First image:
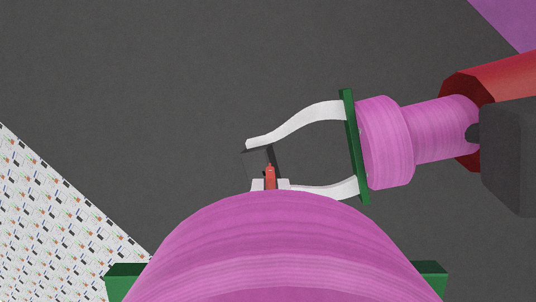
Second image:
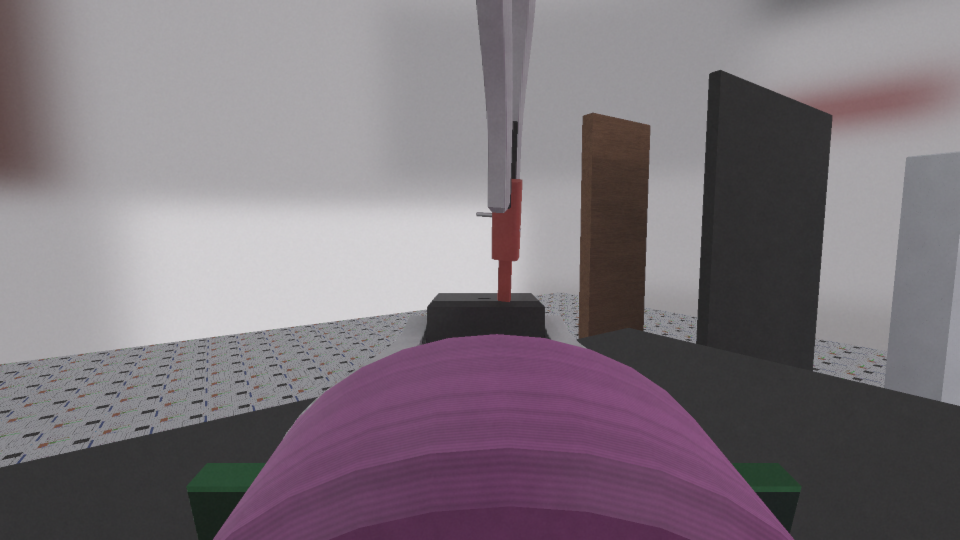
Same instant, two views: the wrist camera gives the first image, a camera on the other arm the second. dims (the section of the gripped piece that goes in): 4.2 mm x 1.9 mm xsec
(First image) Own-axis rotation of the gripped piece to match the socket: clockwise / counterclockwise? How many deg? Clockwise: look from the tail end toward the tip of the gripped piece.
Hard to tell from this view: probably between 6 degrees clockwise and 42 degrees counterclockwise. I'd look again from closer, or from another side.
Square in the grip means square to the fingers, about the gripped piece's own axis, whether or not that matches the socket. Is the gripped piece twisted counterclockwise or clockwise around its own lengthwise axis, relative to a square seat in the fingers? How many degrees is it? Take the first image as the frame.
Unclear from this view: probably between 10 degrees clockwise and 37 degrees counterclockwise. I'd look again from closer, or from another side.
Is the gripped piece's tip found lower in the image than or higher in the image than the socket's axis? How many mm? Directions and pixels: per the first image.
8 mm higher
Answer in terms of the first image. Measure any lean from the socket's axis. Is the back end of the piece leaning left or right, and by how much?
Right, 17°
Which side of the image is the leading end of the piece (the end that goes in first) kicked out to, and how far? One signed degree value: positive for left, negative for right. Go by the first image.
17°
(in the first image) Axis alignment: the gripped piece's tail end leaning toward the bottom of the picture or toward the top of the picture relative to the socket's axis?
Up
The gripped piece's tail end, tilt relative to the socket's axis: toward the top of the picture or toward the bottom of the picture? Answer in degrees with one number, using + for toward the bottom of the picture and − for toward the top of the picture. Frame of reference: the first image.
-5
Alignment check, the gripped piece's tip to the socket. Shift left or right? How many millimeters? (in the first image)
5 mm left
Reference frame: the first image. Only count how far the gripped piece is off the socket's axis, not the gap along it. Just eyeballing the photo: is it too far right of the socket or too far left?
It's too far right.
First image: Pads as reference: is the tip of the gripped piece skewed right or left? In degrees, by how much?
0 degrees
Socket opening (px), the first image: (264, 173)
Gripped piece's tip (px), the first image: (269, 165)
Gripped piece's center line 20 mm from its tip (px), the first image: (270, 174)
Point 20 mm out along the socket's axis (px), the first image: (255, 184)
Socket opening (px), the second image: (483, 298)
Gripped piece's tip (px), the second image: (504, 300)
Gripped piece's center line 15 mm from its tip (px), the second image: (505, 256)
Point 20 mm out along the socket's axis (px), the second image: (483, 239)
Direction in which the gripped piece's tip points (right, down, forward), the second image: [0.00, 0.93, 0.36]
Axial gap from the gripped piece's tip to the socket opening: 0 mm
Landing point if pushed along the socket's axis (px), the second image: (504, 301)
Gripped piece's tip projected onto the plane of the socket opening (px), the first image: (270, 165)
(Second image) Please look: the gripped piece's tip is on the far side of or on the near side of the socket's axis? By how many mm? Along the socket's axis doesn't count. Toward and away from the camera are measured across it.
7 mm to the near side
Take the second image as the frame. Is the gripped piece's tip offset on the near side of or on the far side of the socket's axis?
Near side
